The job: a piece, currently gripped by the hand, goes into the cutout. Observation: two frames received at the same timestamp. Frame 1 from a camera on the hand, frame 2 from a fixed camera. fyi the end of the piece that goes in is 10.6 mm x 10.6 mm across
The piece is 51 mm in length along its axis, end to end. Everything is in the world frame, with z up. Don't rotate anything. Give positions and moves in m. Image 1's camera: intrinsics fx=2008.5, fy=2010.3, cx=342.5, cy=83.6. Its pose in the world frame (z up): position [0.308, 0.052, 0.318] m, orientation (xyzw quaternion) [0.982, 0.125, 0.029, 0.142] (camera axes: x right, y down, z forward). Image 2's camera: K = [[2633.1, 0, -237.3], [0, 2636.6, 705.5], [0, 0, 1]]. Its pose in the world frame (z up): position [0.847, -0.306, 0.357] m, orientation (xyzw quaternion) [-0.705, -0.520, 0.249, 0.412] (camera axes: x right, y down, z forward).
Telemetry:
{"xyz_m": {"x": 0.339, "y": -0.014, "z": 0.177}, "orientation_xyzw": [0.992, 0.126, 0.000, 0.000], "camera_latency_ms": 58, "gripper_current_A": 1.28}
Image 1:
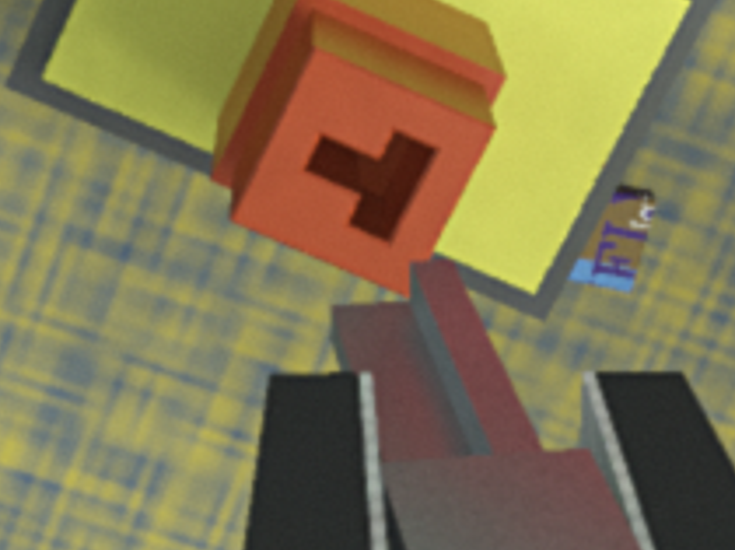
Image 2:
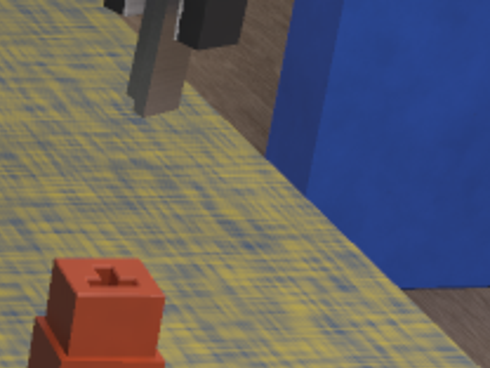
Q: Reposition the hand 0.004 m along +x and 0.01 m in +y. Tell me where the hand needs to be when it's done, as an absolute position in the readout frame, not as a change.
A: {"x": 0.343, "y": -0.004, "z": 0.177}
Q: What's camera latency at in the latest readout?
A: 58 ms
